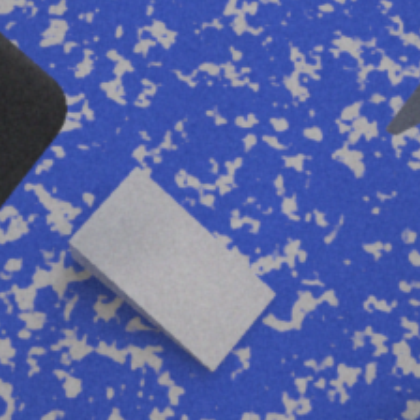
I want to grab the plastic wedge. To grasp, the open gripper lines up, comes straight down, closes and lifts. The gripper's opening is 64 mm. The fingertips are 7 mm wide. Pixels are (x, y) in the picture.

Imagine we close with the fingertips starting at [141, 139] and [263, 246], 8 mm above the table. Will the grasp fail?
Yes.
